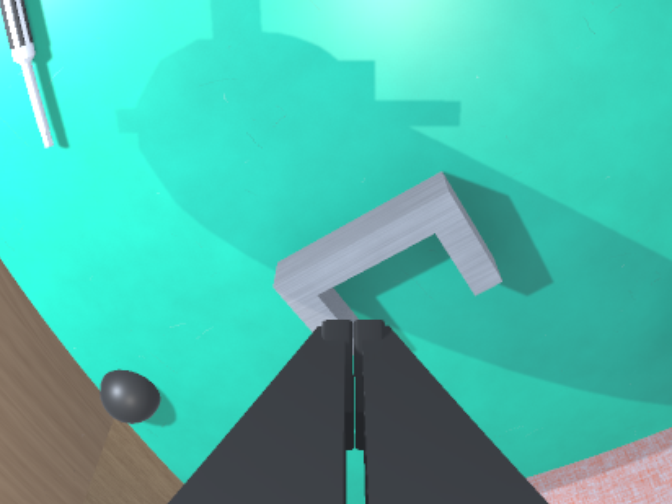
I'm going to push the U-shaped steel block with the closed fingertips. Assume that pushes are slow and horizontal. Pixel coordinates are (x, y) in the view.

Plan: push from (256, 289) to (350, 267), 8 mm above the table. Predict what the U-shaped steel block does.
It slides along with almost no turn.
